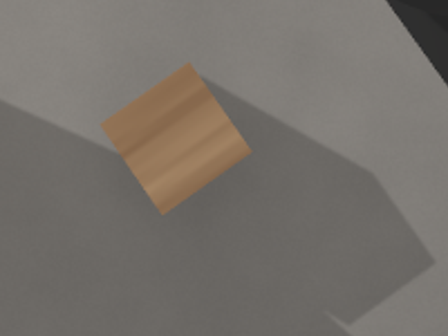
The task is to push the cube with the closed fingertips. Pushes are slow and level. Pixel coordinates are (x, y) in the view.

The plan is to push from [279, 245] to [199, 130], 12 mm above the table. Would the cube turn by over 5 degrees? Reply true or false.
true
